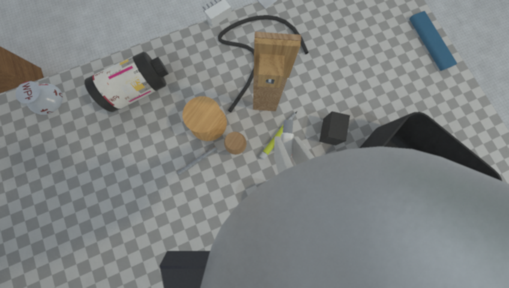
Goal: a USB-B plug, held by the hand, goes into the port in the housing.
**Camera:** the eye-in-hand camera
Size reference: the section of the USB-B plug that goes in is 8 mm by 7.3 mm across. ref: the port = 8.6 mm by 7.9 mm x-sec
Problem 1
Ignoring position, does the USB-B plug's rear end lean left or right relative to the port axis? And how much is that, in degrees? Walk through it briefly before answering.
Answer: Tip at (288, 120)
20 mm back along its center line: (286, 143)
If it were straight, that would be at (287, 143)
The difference has a component of 1.0 px left
At about 1.2 px/mm, that's 1.0 / 1.2 = 0.8 mm
Its rear end leans asin(0.8 / 20) = 2° that way, so its tip points right
=> left, 2°

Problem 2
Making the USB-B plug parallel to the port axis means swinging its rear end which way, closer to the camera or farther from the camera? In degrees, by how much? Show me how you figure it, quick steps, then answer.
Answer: If it were straight, the USB-B plug would be seen about 73° from end-on
It's seen about 75° from end-on
Its rear end leans 75 - 73 = 2° farther from the camera, so its tip points closer to the camera
=> closer, 2°

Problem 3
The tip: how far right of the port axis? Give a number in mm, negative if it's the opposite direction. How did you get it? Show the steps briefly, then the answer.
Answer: Tip at (288, 120), port at (269, 81)
Gap along the axis ≈ 37.5 mm
Pushed straight in, it lands at (289, 80)
Its miss has a component of 19.9 px right
Scale that way ≈ 1.12 px/mm
Offset = 19.9 / 1.12 = 17.8 mm
=> 17.8
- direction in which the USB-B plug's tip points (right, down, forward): [0.10, -0.99, 0.12]
